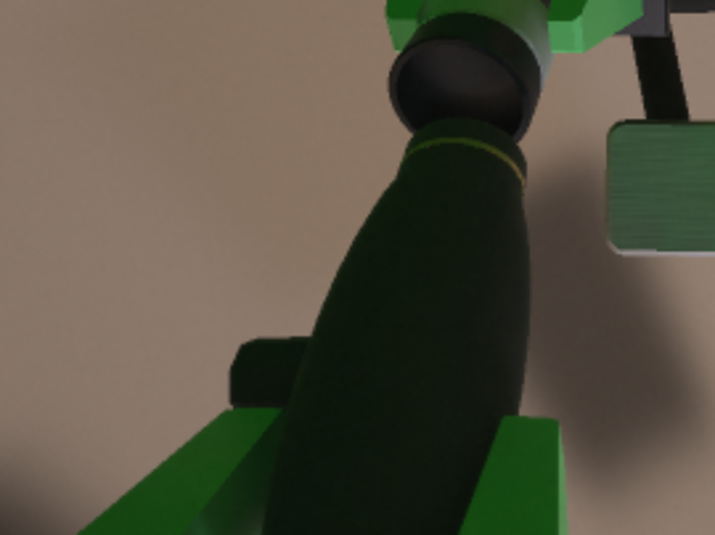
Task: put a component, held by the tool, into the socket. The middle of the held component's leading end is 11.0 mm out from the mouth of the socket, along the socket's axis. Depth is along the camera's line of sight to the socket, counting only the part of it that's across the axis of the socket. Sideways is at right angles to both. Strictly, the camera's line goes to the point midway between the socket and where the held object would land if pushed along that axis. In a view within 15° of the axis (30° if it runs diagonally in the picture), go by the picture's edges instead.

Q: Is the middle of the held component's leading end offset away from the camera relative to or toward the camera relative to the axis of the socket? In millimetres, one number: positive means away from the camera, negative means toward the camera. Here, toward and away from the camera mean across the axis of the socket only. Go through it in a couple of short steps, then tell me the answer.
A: Tip at (467, 161), socket at (460, 101)
Gap along the axis ≈ 11.0 mm
Pushed straight in, it lands at (486, 119)
Its miss has a component of 4.8 px away from the camera
Scale that way ≈ 5.34 px/mm
Offset = 4.8 / 5.34 = 0.9 mm
Answer: 0.9

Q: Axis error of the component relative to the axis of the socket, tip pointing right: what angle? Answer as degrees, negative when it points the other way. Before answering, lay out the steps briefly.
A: Tip at (467, 161)
50 mm back along its center line: (380, 525)
If it were straight, that would be at (319, 495)
The difference has a component of 71.3 px right
At about 11.43 px/mm, that's 71.3 / 11.43 = 6.2 mm
Its back end leans asin(6.2 / 50) = 7° that way, so its tip points left
Answer: -7

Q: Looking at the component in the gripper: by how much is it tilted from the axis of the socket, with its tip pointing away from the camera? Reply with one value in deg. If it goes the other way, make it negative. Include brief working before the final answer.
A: If it were straight, the component would be seen about 40° from end-on
It's seen about 44° from end-on
Its back end leans 44 - 40 = 4° away from the camera, so its tip points toward the camera
Answer: -4
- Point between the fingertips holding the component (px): (401, 428)
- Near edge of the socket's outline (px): (482, 53)
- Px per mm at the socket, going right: 7.0
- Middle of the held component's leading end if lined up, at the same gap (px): (439, 143)
